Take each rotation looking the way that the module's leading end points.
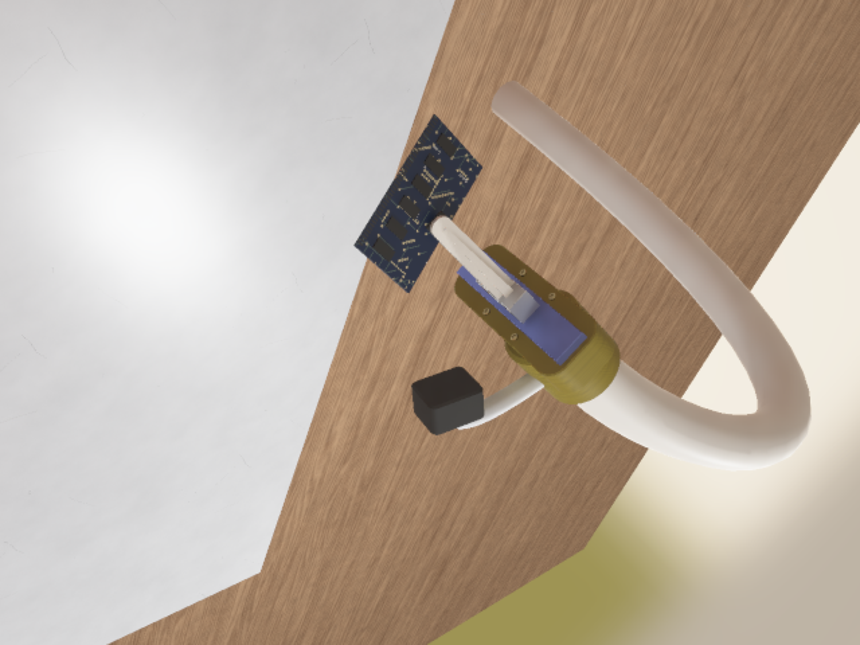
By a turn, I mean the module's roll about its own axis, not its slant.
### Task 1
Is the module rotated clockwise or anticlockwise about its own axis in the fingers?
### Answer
Clockwise
